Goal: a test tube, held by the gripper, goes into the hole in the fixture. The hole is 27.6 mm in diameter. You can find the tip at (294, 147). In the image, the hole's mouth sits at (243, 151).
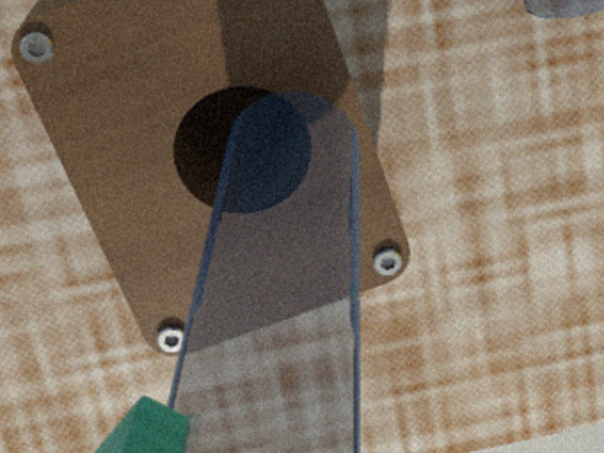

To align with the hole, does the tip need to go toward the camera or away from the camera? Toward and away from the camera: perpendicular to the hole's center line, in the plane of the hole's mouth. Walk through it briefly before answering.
Tip at (294, 147), hole at (243, 151)
Gap along the axis ≈ 10.6 mm
Pushed straight in, it lands at (290, 127)
Its miss has a component of 17.6 px toward the camera
Scale that way ≈ 4.66 px/mm
Offset = 17.6 / 4.66 = 3.8 mm
So: Away

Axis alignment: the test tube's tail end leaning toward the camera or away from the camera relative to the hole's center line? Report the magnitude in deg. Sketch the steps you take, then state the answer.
Tip at (294, 147)
50 mm back along its center line: (275, 315)
If it were straight, that would be at (318, 274)
The difference has a component of 37.0 px away from the camera
At about 6.06 px/mm, that's 37.0 / 6.06 = 6.1 mm
Its tail end leans asin(6.1 / 50) = 7° that way, so its tip points toward the camera
So: Away, 7 degrees

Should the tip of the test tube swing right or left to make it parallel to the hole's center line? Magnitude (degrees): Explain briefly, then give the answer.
Tip at (294, 147)
50 mm back along its center line: (275, 315)
If it were straight, that would be at (318, 274)
The difference has a component of 46.9 px left
At about 6.91 px/mm, that's 46.9 / 6.91 = 6.8 mm
Its tail end leans asin(6.8 / 50) = 8° that way, so its tip points right
So: Left, 8 degrees

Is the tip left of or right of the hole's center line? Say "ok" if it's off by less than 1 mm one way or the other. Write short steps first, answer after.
Tip at (294, 147), hole at (243, 151)
Gap along the axis ≈ 10.6 mm
Pushed straight in, it lands at (290, 127)
Its miss has a component of 50.3 px right
Scale that way ≈ 5.03 px/mm
Offset = 50.3 / 5.03 = 10.0 mm
So: Right

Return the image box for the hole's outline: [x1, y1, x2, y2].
[173, 85, 311, 213]

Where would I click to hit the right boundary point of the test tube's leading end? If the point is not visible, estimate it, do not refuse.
(353, 143)

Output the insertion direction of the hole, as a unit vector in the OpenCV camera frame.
[-0.13, -0.32, 0.94]

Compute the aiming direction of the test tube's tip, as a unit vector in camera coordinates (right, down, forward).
[0.00, -0.44, 0.90]
